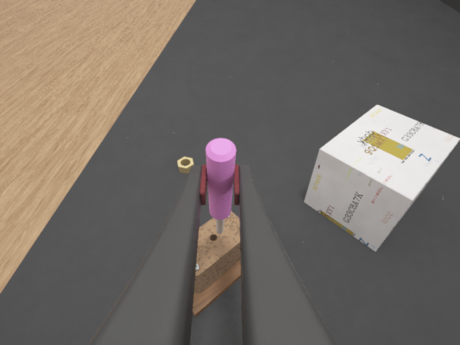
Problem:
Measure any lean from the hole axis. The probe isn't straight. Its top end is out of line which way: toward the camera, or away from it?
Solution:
toward
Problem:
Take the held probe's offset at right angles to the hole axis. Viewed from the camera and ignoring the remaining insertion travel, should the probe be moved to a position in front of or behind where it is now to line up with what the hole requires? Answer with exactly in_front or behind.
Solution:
behind
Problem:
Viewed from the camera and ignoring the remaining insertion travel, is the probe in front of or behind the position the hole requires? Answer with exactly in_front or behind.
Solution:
in_front
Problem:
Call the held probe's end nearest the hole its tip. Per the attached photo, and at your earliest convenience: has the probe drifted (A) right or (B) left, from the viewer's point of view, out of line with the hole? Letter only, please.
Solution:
A
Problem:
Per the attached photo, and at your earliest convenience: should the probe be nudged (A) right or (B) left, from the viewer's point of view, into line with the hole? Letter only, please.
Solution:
B
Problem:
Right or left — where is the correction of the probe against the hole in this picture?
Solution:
Left
